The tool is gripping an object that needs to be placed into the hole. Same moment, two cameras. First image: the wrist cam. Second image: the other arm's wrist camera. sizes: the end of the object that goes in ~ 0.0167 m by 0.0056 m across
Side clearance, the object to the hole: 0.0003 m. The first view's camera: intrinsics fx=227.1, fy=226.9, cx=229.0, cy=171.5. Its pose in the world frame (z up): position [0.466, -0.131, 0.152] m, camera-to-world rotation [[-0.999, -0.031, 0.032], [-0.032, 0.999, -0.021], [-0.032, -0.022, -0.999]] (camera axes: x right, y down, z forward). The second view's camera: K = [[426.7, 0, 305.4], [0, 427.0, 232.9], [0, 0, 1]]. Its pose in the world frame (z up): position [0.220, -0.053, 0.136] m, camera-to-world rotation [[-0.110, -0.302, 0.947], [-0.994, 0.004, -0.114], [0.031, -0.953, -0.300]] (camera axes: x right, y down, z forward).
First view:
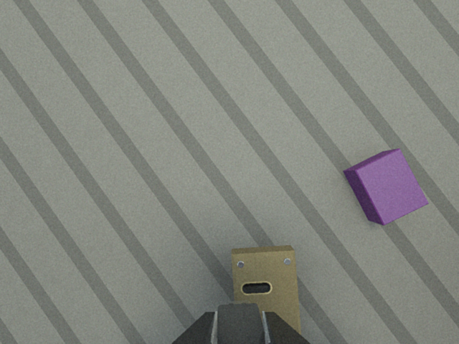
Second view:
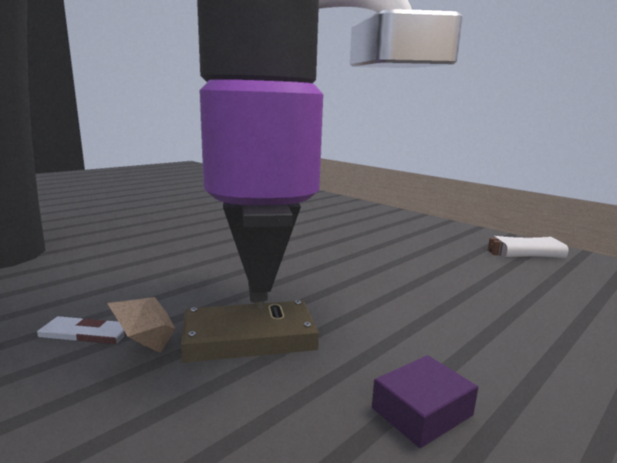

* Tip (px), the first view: [237, 304]
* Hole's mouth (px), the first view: [256, 288]
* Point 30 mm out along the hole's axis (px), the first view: [262, 319]
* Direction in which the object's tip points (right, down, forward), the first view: [-0.04, -0.06, 1.00]
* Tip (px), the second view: [259, 302]
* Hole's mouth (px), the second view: [276, 311]
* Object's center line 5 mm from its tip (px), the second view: [258, 295]
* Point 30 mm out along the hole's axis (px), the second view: [276, 265]
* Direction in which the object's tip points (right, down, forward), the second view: [0.05, 0.92, 0.38]
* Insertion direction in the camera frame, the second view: [-0.03, 0.95, 0.30]
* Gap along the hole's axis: 0.8 mm
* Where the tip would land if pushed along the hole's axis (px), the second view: [259, 303]
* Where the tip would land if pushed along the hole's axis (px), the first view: [237, 304]
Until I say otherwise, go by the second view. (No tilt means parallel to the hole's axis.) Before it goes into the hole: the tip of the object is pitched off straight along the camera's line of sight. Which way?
Away from the lens
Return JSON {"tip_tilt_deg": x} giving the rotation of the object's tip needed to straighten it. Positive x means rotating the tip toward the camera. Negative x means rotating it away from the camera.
{"tip_tilt_deg": 4}
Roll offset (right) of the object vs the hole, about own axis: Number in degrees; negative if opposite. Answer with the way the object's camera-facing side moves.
-3
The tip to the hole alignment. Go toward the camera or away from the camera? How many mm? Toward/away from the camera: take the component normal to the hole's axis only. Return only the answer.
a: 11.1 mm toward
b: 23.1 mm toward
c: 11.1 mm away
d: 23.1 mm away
a
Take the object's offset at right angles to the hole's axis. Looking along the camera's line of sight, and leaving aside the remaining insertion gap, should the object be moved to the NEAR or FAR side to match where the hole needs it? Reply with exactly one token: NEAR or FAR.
NEAR
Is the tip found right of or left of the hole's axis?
Left
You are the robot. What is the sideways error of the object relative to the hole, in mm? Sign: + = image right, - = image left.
-10.4 mm
